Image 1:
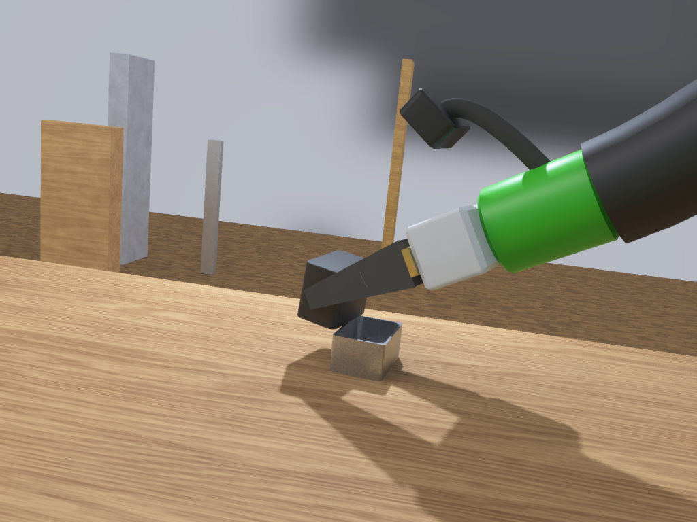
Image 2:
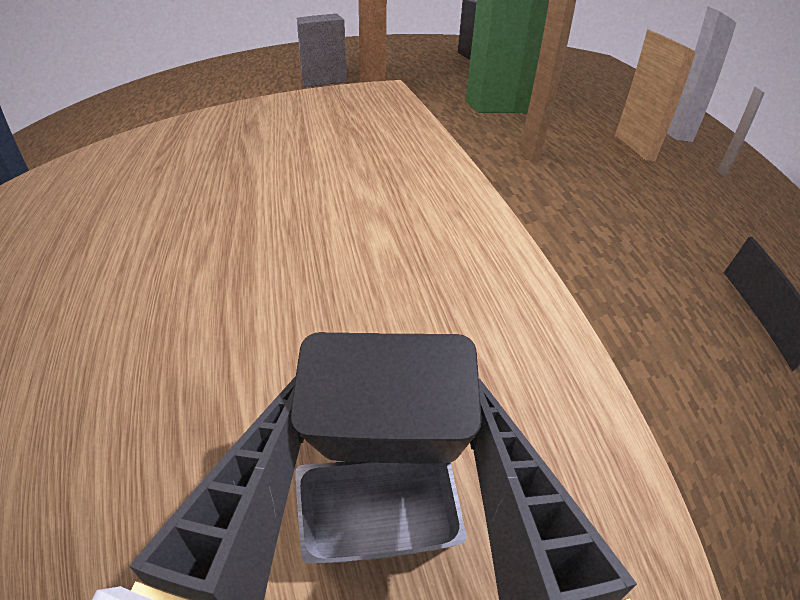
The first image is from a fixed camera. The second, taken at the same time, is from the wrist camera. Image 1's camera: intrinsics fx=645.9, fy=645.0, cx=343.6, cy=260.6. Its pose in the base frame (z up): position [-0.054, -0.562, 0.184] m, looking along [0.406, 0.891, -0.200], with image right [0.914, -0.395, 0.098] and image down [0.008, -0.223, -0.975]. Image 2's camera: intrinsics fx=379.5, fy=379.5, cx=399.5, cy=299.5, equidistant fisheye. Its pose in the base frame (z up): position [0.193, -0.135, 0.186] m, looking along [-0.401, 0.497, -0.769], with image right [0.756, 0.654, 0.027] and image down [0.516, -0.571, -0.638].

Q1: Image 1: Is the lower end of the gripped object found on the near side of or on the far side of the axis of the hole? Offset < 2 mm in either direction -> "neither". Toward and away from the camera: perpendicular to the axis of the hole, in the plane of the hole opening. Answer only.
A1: far side
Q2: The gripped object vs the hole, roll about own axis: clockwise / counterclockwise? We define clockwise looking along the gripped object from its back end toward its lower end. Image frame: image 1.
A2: clockwise
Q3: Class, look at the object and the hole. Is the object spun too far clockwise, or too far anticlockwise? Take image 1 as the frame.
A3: clockwise
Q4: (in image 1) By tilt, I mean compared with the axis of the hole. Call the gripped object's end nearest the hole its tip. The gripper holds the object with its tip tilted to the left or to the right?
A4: The tip is tilted to the left.
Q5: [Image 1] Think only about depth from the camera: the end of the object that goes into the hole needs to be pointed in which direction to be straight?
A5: Toward the camera
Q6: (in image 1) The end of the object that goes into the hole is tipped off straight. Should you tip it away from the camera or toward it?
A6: toward
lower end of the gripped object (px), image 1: (331, 314)
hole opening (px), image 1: (369, 328)
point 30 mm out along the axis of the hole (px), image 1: (373, 292)
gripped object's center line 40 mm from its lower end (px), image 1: (340, 269)
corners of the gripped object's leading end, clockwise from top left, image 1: (295, 316), (329, 299), (365, 312), (333, 330)
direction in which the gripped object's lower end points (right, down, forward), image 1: [-0.18, 0.94, 0.28]
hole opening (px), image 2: (378, 506)
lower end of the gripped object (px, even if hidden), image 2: (390, 421)
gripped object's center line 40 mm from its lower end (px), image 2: (386, 390)
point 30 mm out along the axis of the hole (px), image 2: (375, 493)
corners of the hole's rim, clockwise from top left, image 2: (299, 469), (444, 452), (462, 539), (306, 559)
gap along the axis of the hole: 3.1 mm
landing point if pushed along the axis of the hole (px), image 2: (390, 423)
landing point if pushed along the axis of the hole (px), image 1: (331, 317)
